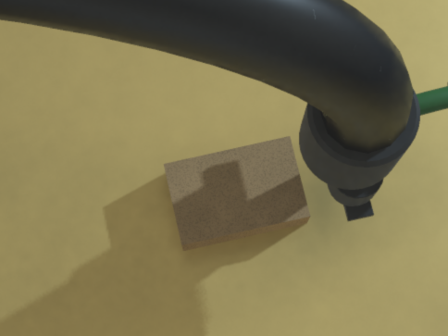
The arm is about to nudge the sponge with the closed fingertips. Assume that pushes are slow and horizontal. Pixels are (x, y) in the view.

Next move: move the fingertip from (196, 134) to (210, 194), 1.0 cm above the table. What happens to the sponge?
It slides, and turns counterclockwise by about 20° (seen from above).
